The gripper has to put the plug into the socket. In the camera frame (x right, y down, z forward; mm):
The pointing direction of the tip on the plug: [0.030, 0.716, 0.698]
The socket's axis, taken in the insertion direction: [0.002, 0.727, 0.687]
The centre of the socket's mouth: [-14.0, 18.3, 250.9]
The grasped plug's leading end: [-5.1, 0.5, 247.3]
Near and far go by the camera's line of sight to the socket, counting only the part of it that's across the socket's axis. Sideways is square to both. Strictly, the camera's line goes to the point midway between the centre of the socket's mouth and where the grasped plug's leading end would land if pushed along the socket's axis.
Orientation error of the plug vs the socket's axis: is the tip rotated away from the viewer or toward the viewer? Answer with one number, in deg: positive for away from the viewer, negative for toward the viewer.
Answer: 1

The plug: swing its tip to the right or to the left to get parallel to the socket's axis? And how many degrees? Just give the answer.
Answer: Left, 2 degrees

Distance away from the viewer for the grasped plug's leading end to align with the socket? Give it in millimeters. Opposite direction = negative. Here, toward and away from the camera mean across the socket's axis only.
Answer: -9

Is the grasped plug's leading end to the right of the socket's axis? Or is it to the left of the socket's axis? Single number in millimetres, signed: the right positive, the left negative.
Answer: 9
